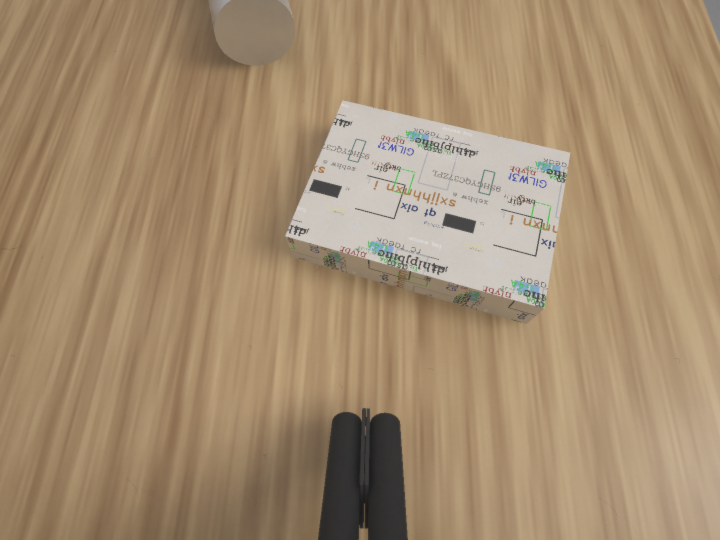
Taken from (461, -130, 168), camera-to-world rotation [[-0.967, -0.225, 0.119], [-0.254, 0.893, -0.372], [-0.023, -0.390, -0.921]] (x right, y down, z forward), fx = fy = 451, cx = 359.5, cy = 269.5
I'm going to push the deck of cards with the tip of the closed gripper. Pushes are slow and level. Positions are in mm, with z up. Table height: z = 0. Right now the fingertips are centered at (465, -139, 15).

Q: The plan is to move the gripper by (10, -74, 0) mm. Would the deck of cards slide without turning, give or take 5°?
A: No.

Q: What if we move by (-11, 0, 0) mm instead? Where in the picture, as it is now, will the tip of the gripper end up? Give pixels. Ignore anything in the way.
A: (401, 438)

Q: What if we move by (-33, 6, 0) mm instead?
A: (465, 478)

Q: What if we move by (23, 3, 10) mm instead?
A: (289, 415)
